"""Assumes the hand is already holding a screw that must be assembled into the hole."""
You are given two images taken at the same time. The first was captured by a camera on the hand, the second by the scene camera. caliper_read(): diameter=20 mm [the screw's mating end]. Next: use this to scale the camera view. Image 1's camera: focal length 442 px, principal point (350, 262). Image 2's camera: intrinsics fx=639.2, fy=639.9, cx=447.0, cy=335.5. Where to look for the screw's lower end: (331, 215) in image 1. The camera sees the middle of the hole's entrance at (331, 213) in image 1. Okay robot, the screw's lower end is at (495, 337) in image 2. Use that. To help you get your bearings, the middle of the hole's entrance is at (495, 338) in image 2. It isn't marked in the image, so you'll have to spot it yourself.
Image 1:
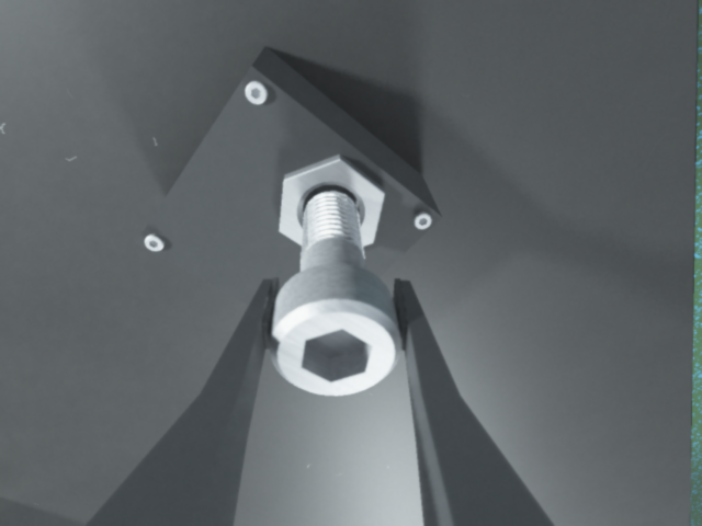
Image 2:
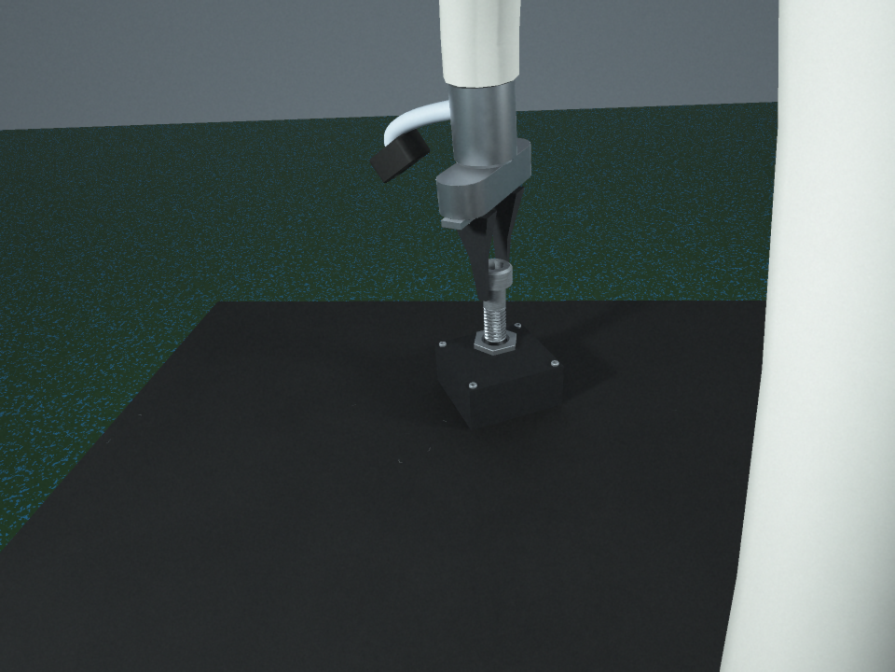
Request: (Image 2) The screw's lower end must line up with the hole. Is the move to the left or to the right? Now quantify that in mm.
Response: 0 mm

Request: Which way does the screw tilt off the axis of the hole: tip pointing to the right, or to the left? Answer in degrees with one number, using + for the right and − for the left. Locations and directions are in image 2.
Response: 0

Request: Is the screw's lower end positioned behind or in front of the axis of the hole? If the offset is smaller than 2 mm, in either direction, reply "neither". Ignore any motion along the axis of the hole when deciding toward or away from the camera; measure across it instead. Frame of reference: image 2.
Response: neither
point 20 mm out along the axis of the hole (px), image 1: (332, 241)
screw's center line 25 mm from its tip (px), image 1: (332, 252)
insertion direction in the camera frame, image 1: [-0.05, -0.56, 0.83]
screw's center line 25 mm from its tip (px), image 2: (494, 312)
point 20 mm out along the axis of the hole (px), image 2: (494, 318)
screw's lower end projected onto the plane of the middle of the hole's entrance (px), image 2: (495, 338)
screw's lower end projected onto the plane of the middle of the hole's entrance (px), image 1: (331, 213)

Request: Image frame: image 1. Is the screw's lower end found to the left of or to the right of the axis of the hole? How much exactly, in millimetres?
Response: 0 mm
